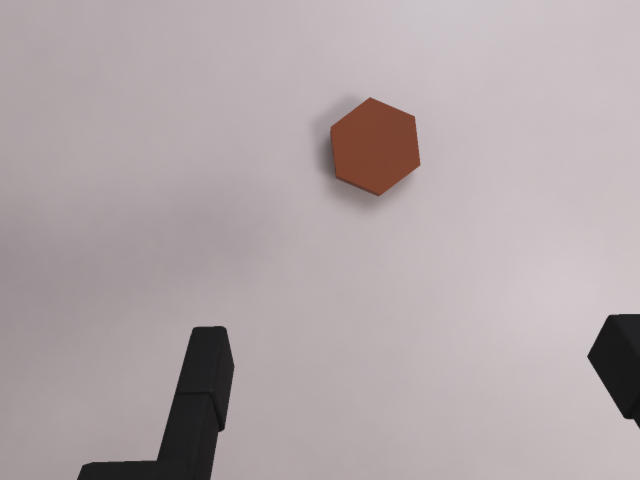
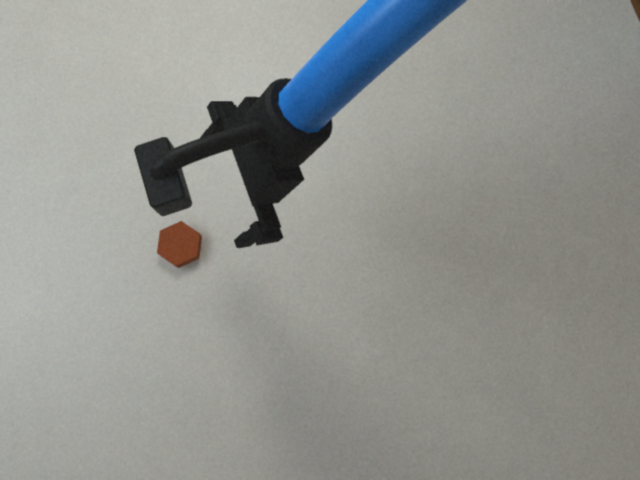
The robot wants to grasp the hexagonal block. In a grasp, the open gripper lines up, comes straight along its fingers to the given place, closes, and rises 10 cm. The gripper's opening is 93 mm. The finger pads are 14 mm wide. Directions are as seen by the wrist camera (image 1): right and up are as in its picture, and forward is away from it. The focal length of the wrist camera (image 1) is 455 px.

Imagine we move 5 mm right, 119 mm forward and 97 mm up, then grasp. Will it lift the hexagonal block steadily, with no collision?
No
